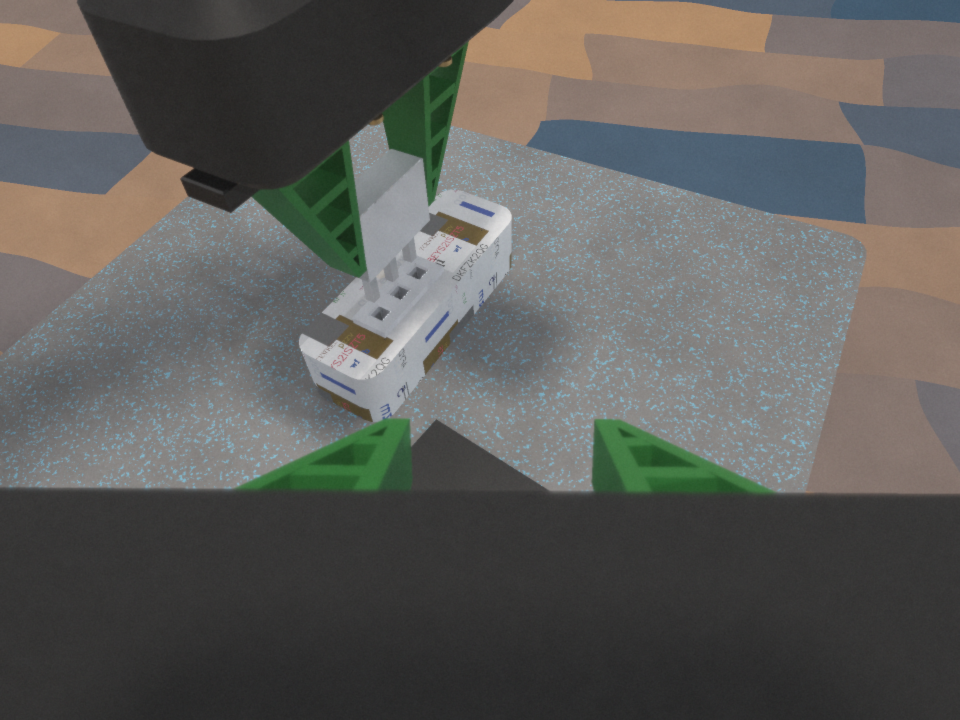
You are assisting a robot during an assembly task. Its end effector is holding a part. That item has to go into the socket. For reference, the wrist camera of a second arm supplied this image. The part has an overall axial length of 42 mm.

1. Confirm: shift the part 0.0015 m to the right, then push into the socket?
Not yet. Swing the part's top 2.5° nearer to the camera, pivoting on its lower end. Then make that move, and guide it straight in.

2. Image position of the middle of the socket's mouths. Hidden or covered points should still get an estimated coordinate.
(399, 291)

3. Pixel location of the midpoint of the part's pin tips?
(392, 277)

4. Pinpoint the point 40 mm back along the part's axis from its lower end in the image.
(375, 187)

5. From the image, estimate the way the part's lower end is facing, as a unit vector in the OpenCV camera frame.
[0.04, 0.64, 0.77]

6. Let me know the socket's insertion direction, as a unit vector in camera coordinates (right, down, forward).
[0.04, 0.61, 0.79]

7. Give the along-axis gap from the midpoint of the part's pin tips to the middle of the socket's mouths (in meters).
0.0073 m

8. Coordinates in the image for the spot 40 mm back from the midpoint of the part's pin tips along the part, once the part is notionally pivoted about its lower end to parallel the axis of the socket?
(374, 190)

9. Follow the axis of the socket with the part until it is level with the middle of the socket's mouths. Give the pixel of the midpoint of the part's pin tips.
(395, 291)
